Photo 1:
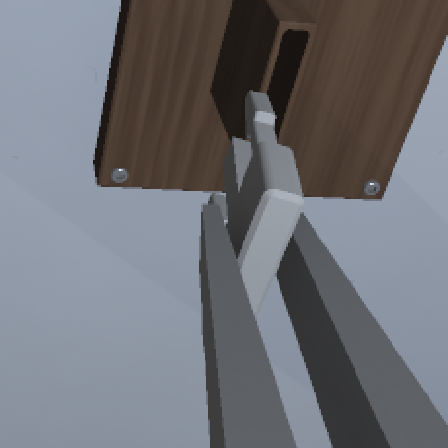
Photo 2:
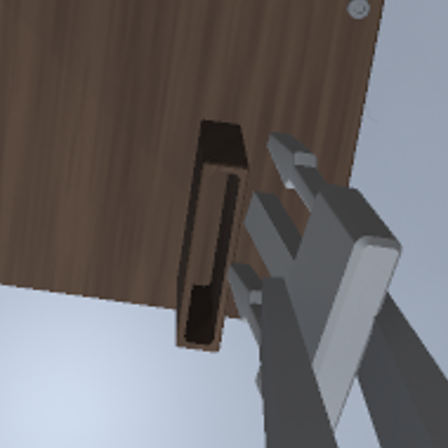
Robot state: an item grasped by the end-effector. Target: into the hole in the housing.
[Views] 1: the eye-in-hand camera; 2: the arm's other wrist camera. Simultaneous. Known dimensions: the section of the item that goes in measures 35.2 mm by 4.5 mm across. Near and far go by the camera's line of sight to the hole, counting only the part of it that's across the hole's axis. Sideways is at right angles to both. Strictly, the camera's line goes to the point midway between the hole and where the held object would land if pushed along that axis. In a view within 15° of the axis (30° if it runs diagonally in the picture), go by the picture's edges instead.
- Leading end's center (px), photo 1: (237, 151)
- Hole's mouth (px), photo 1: (277, 100)
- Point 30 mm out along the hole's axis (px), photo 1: (318, 183)
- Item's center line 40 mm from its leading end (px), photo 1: (248, 254)
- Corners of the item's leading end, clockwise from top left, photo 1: (249, 89), (268, 95), (225, 208), (207, 204)
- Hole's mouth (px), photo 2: (211, 260)
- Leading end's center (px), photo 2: (259, 207)
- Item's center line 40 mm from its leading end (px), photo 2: (324, 323)
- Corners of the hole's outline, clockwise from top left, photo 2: (210, 170), (241, 174), (212, 346), (183, 341)
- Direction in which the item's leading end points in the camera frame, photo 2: [-0.13, -0.37, 0.92]
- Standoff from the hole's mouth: 0.27 cm
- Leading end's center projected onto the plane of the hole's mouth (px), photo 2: (258, 203)
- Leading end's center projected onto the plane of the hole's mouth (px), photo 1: (234, 144)

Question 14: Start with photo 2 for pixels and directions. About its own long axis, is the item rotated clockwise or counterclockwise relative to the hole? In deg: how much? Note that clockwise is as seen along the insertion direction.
Clockwise, 6°

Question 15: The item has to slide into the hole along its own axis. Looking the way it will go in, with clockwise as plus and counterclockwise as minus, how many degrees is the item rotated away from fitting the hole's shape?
+6°

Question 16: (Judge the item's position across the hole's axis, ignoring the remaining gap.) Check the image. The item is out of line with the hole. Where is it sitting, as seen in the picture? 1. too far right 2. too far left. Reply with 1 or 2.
1

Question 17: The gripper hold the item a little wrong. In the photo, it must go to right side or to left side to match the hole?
Left side

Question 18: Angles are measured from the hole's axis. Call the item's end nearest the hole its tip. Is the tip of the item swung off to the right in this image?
No.

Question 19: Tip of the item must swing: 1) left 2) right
2

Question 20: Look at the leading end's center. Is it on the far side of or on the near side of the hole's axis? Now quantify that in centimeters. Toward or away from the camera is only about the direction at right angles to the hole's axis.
Near side, 1.07 cm

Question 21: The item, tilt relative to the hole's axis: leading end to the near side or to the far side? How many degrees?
Near side, 9°

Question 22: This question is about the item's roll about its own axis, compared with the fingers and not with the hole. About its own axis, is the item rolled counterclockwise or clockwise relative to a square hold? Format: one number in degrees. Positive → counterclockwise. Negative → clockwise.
-15

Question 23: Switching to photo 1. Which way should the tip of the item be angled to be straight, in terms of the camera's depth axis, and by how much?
Toward the camera, 12°

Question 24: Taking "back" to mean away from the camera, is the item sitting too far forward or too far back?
too far back
